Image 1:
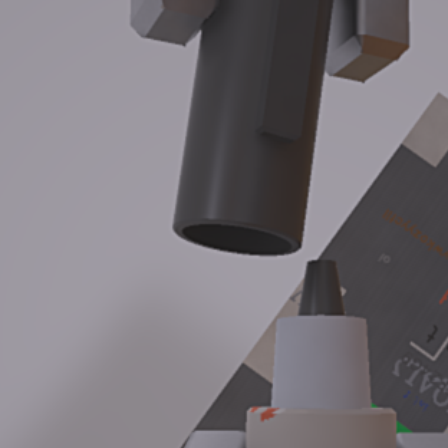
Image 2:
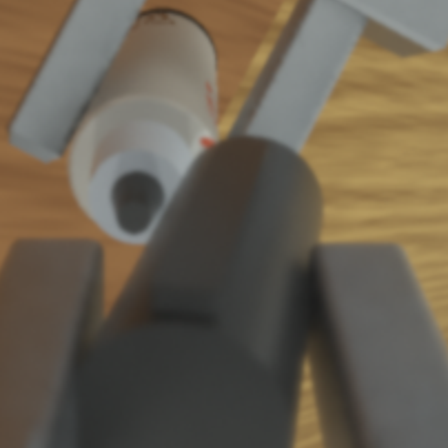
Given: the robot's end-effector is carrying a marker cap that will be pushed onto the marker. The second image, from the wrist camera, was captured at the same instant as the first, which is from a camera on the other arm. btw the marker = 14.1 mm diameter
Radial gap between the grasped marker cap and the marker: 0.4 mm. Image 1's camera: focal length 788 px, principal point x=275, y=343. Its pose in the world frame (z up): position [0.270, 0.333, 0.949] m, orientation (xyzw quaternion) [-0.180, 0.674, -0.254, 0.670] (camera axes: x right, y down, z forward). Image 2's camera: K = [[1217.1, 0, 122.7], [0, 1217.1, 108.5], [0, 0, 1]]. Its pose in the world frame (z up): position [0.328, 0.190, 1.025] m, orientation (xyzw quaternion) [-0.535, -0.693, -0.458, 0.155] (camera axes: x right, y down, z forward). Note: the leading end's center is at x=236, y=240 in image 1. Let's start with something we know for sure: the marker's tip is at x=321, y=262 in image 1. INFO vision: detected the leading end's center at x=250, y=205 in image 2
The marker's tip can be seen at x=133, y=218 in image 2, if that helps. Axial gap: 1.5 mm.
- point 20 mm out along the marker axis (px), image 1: x=322, y=124
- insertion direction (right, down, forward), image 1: [-0.01, 1.00, -0.07]
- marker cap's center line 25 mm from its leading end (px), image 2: x=226, y=280
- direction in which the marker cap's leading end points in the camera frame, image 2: [0.20, -0.22, 0.95]
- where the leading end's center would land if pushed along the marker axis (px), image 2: x=250, y=201
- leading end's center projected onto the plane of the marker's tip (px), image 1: x=236, y=251

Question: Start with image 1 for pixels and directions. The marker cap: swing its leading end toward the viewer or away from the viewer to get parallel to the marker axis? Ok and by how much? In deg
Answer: 3° away

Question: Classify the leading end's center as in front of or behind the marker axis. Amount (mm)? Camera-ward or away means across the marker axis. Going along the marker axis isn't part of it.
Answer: 8.1 mm in front

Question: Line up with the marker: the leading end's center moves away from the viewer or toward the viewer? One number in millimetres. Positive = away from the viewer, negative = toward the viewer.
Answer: 8.1

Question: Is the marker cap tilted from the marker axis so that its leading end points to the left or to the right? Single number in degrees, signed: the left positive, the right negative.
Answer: 7

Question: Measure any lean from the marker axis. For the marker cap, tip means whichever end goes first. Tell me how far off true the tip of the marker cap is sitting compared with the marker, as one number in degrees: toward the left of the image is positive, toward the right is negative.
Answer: 7°

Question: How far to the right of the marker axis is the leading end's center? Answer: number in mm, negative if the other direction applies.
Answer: -11.7

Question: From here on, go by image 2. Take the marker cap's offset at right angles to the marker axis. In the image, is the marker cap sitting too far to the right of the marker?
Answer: Yes

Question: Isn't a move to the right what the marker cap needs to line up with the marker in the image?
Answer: No
